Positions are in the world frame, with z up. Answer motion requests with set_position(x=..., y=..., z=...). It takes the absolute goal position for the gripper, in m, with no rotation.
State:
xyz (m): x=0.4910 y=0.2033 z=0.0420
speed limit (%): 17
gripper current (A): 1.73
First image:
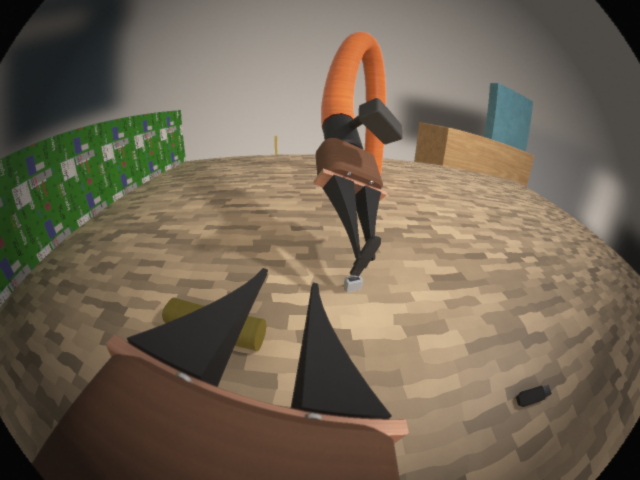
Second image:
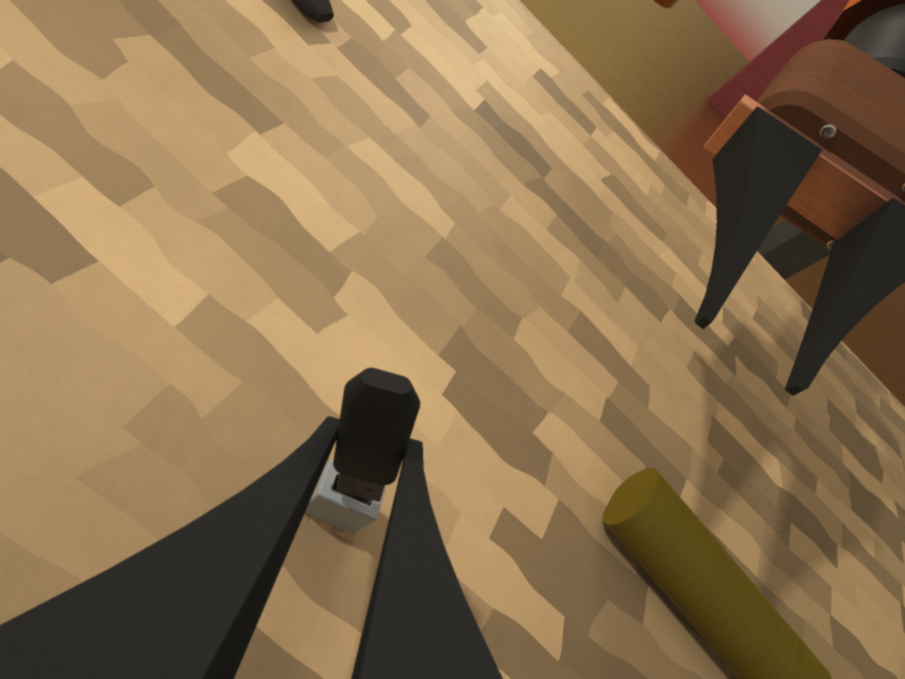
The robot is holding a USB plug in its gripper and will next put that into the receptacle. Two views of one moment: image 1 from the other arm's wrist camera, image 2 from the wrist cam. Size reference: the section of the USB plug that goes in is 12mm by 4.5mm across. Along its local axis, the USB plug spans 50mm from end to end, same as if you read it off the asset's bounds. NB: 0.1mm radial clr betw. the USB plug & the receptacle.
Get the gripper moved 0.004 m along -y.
set_position(x=0.4910, y=0.1993, z=0.0420)
